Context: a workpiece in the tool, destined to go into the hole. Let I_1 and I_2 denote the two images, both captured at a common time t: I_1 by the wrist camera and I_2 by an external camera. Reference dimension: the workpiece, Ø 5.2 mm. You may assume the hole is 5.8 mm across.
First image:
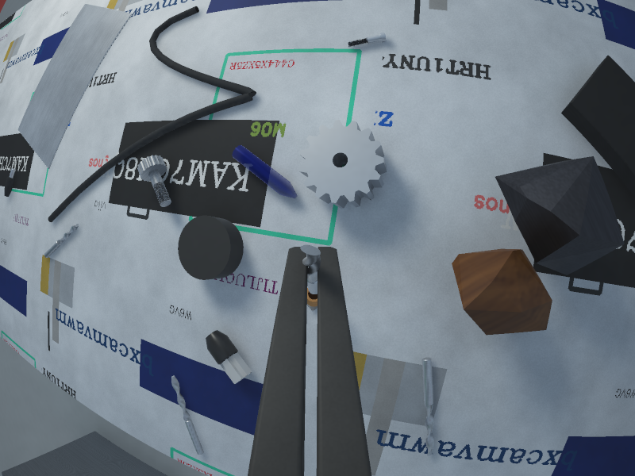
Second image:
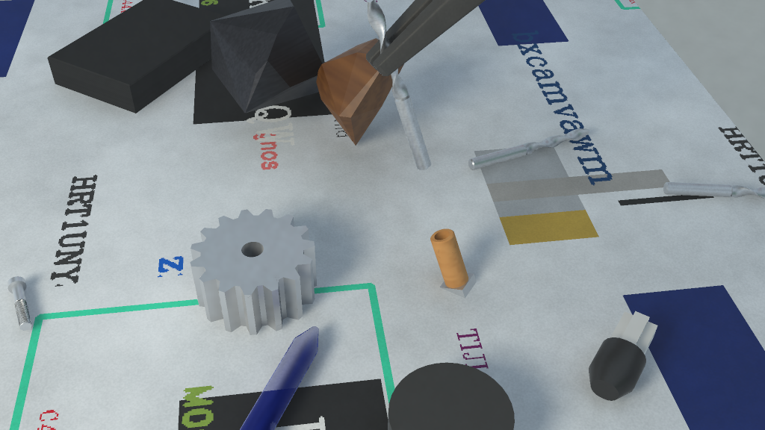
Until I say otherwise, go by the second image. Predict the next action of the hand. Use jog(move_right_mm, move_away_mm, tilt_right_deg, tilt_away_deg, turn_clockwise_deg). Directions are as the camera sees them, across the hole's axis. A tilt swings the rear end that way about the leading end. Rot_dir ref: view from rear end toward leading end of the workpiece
jog(-1.5, -0.4, 0, 2, 0)
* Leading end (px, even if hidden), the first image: (314, 288)
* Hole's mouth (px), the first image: (313, 293)
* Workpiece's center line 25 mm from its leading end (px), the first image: (313, 277)
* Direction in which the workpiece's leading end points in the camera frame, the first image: [0.01, 0.30, 0.96]
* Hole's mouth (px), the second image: (442, 235)
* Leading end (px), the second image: (424, 166)
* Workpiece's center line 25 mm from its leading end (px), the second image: (403, 102)
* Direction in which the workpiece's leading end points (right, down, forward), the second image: [0.30, 0.81, 0.51]
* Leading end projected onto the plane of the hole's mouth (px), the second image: (445, 233)
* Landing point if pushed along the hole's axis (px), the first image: (314, 296)
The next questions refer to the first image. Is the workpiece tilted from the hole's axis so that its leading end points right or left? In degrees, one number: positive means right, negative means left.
+1
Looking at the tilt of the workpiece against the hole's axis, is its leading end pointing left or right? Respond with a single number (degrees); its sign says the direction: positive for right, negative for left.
+1
